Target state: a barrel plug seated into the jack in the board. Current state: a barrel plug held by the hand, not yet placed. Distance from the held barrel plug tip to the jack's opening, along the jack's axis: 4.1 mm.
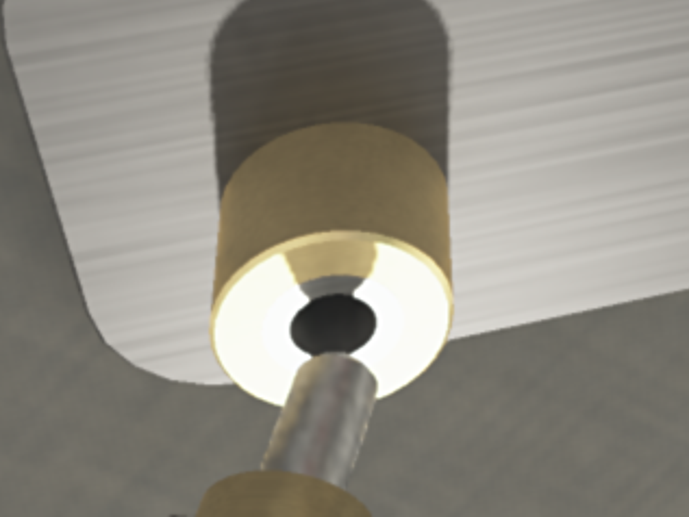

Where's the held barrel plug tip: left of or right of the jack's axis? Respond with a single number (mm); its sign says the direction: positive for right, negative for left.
0.5
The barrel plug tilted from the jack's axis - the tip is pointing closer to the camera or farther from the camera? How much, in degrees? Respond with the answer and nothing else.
Closer, 11°
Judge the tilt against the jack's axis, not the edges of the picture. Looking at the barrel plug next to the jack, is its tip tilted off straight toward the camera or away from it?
Its tip is tilted off toward the camera.
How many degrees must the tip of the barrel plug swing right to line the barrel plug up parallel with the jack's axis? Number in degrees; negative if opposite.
-15
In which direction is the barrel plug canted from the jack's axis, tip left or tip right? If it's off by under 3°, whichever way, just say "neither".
Right
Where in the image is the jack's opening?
x=333, y=326
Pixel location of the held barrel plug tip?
x=341, y=370
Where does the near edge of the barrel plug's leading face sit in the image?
x=339, y=352
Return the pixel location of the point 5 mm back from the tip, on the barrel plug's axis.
x=318, y=436
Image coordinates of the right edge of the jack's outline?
x=378, y=322
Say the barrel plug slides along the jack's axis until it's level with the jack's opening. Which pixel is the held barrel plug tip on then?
x=341, y=326
